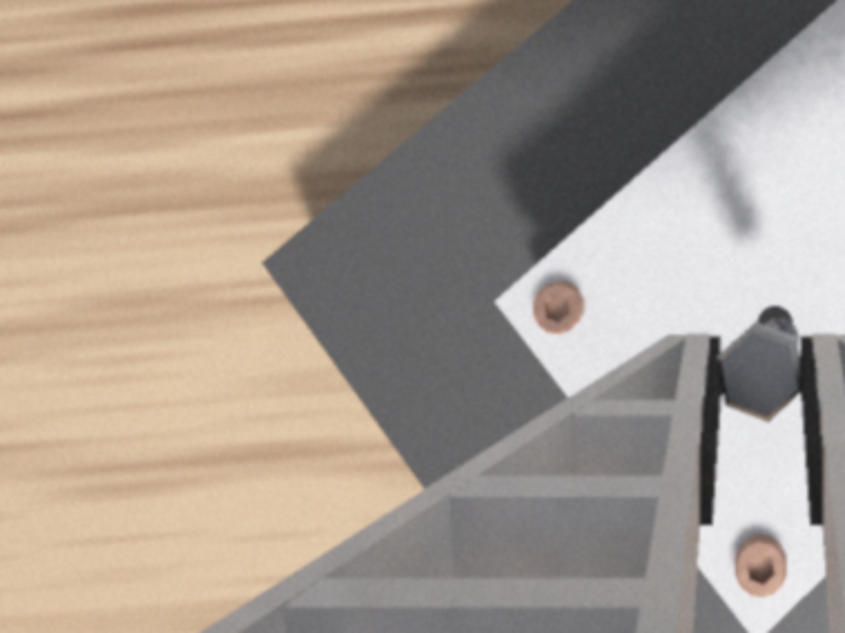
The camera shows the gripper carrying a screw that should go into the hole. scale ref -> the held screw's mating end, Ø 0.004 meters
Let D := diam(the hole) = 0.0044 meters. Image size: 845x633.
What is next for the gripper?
Tilt the screw's rear end 3.0° to the right, pivoting on its leading end. Shift the screw 0.8 mm to the left and 0.6 mm toward the bottom of the picture. Then slide it straight in.

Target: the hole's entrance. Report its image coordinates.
[775, 325]

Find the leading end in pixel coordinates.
[780, 337]

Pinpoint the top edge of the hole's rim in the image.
[775, 305]

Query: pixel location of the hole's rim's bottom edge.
[775, 345]

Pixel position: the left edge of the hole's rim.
[756, 325]

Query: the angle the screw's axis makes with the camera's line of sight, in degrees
7.0°

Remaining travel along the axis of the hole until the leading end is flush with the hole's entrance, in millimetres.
Can't tell exactly when looking along the axis: roughly 4 to 17 mm. A side view would help.

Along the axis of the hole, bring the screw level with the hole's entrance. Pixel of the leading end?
[781, 319]

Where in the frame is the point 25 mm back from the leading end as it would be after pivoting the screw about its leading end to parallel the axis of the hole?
[776, 384]

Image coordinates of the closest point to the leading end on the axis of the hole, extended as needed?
[772, 343]
